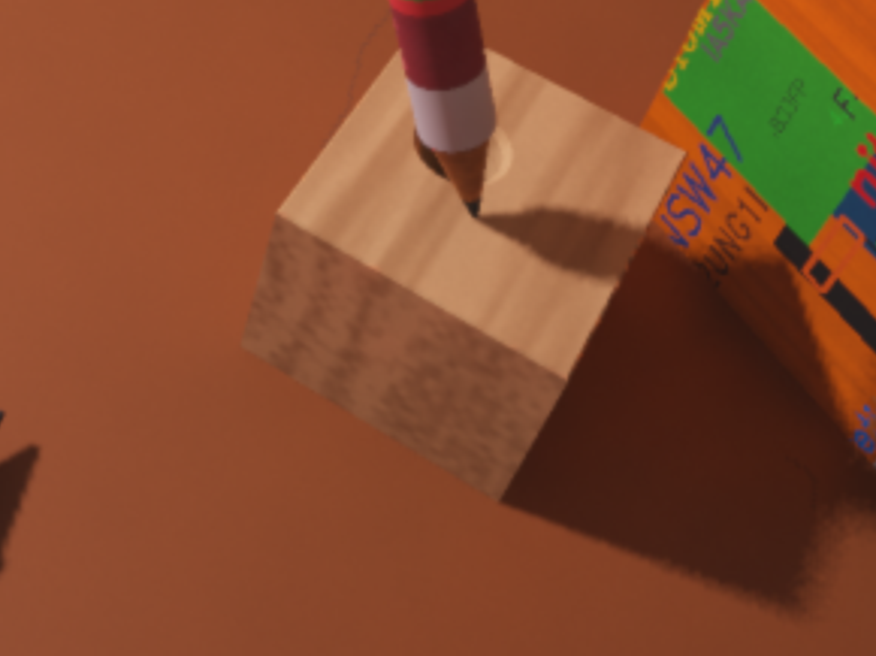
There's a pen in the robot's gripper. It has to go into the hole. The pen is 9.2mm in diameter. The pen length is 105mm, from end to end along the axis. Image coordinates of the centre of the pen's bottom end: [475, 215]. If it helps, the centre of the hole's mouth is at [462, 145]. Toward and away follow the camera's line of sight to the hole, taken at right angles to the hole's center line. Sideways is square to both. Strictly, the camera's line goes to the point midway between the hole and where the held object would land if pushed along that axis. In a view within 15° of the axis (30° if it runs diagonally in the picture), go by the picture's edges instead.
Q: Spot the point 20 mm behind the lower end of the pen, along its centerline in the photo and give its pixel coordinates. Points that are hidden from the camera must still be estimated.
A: [450, 89]
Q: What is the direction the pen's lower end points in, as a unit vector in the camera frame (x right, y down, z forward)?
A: [0.24, 0.78, 0.58]
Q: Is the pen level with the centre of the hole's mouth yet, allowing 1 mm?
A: Yes
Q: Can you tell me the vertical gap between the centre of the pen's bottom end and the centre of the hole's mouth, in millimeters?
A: 0.3
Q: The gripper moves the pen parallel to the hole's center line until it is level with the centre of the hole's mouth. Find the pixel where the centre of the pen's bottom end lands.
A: [474, 217]
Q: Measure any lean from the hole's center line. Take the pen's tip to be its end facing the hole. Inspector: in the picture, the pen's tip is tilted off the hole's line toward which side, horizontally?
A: Right
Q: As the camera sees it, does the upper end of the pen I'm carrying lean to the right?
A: No
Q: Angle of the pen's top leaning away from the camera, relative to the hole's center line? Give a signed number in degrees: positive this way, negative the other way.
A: 2
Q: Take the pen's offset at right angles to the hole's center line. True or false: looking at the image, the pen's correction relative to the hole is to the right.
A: False
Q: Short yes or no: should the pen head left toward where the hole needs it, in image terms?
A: Yes
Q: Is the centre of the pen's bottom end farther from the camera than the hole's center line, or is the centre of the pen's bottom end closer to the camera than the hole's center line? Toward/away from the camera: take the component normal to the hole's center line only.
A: Closer
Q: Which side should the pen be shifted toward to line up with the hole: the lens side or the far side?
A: the far side
